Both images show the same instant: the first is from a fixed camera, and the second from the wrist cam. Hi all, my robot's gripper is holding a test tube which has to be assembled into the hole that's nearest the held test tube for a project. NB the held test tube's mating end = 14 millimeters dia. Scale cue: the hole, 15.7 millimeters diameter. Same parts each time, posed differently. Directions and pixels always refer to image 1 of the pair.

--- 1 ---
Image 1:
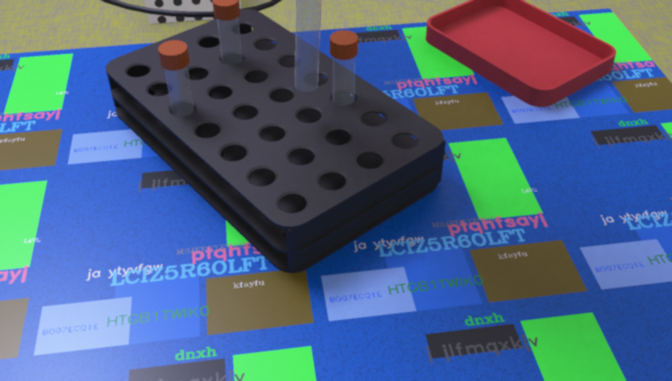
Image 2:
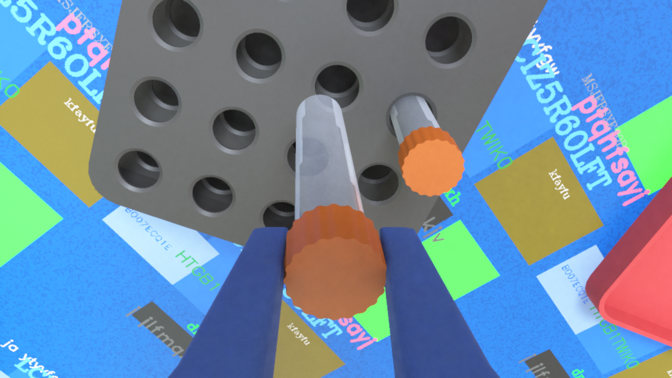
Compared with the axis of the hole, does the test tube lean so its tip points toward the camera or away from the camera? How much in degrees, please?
Toward, 2 degrees
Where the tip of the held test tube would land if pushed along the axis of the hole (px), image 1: (307, 119)

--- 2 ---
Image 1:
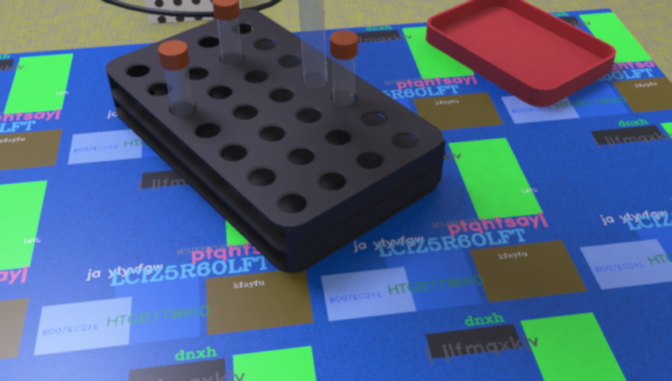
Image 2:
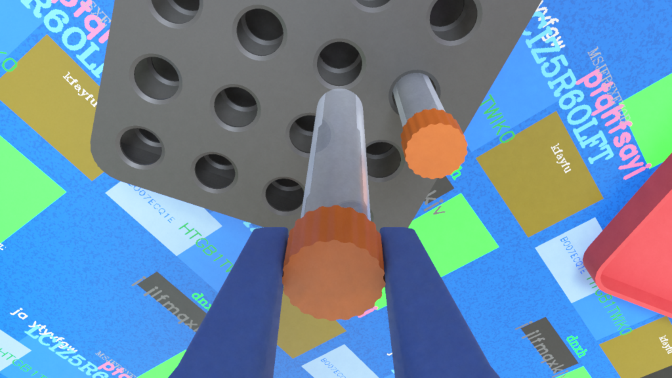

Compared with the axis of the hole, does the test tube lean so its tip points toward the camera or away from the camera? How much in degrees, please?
Away, 1 degree
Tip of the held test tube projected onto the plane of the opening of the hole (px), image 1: (316, 116)

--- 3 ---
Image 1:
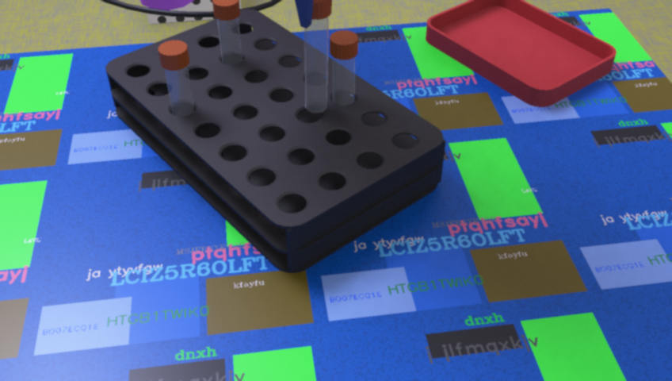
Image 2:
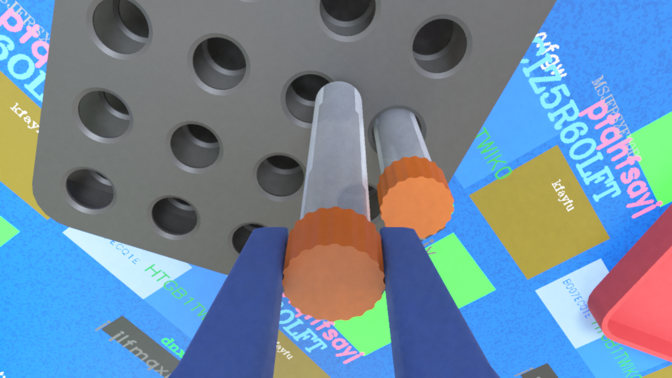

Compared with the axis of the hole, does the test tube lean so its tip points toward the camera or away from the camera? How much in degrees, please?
Away, 2 degrees
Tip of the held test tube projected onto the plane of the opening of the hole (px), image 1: (316, 107)

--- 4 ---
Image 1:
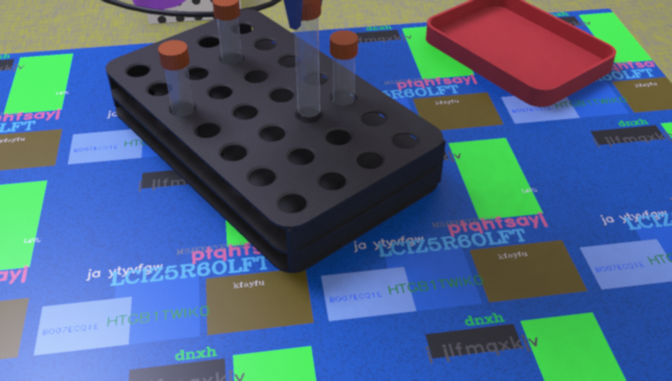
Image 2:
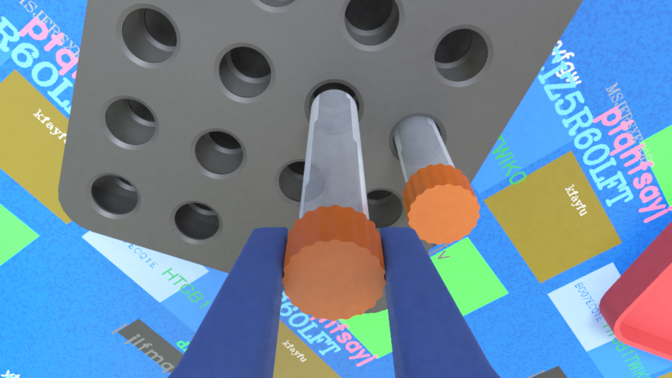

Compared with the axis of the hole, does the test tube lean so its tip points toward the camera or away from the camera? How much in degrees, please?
0 degrees
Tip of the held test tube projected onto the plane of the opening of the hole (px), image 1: (309, 114)

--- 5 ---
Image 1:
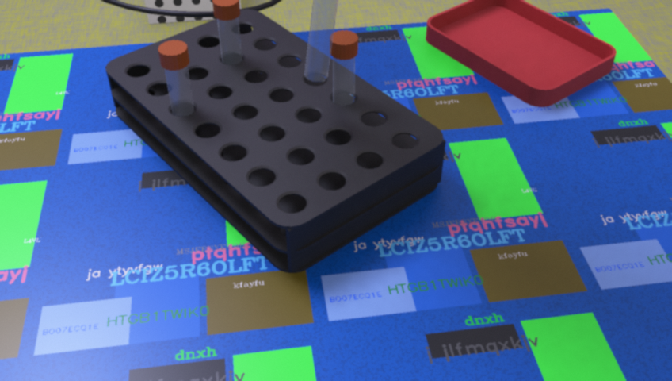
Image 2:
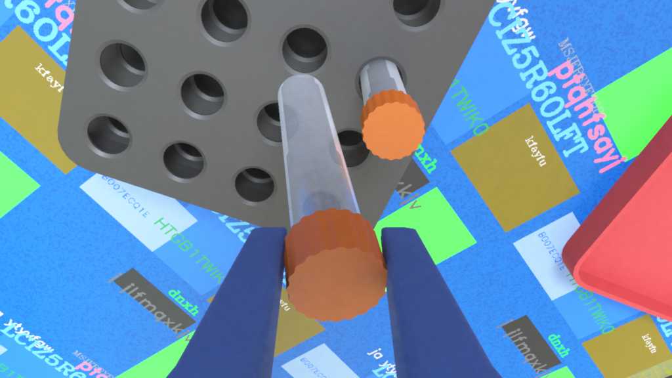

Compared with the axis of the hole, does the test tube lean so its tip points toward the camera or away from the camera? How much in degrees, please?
Toward, 4 degrees
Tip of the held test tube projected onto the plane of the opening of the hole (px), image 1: (316, 116)

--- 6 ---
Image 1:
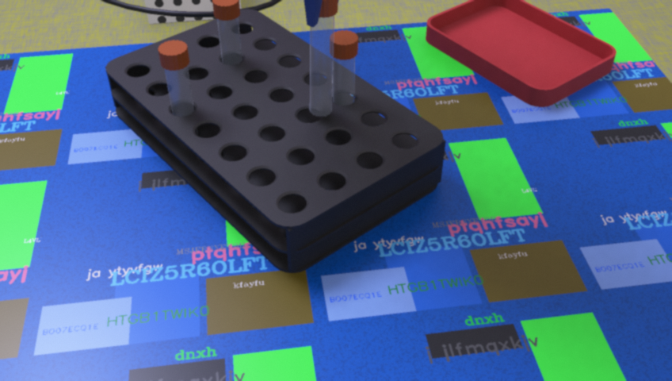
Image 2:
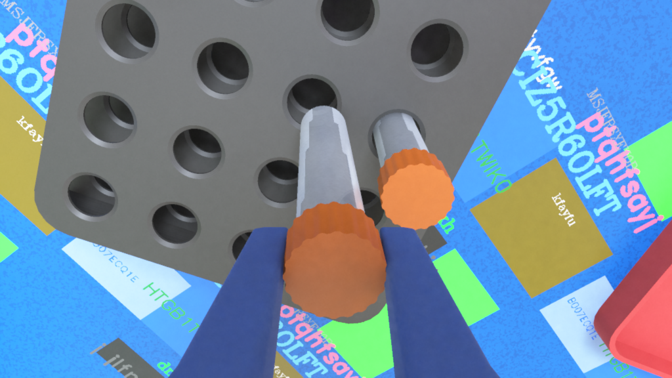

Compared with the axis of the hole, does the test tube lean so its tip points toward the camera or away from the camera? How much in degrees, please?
Toward, 2 degrees
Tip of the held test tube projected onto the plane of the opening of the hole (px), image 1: (320, 114)
